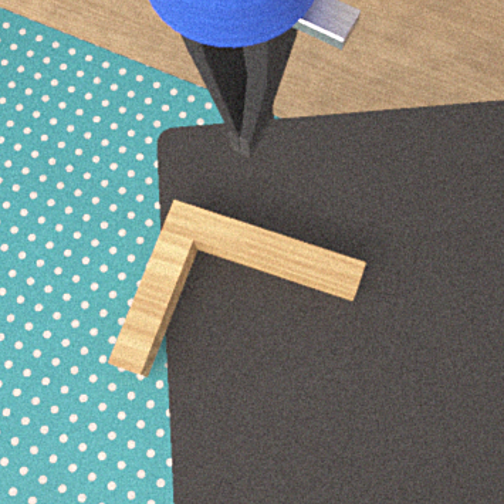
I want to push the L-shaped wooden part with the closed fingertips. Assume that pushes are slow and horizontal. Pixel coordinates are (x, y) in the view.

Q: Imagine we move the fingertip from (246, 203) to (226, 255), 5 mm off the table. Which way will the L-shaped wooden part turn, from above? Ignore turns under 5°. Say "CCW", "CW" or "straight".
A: straight
